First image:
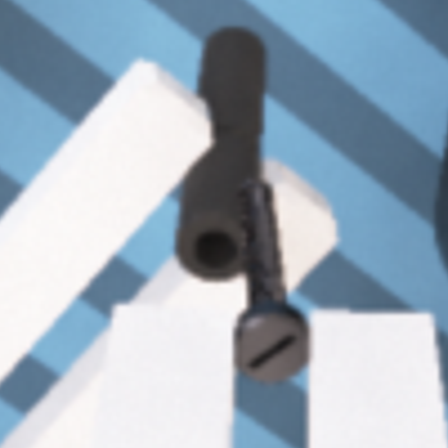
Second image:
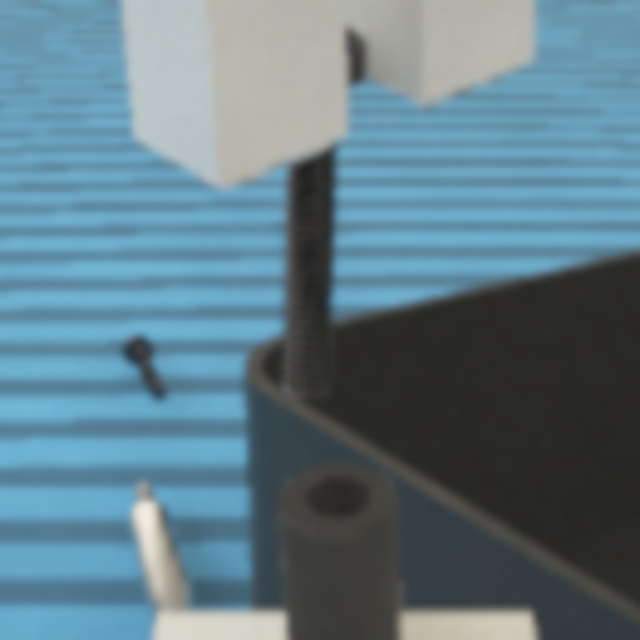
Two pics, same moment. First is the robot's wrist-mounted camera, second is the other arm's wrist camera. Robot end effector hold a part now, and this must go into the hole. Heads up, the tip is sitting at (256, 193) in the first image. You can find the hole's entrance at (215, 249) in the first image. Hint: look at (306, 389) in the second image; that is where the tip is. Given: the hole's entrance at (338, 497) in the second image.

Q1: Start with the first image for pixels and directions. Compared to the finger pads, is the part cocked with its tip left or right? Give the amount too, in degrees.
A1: left, 4°

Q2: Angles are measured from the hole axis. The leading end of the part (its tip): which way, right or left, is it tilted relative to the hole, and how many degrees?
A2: Left, 4°

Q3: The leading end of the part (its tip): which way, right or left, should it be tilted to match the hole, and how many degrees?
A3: Right, 4°

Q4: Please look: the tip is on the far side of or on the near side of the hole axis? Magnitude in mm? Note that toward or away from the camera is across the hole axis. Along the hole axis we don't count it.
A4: near side, 9.3 mm

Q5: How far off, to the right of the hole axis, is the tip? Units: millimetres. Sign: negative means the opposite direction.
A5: +4.0

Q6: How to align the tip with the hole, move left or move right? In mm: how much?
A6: left, 4.0 mm
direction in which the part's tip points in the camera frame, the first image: [-0.06, -0.45, 0.89]
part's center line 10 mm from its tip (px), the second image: (308, 279)
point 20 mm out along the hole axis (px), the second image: (330, 274)
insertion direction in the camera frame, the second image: [0.03, 0.80, 0.60]
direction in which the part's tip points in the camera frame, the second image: [-0.03, 0.83, 0.56]
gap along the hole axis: 3.2 mm
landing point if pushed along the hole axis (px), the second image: (307, 421)
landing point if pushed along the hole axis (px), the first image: (256, 179)
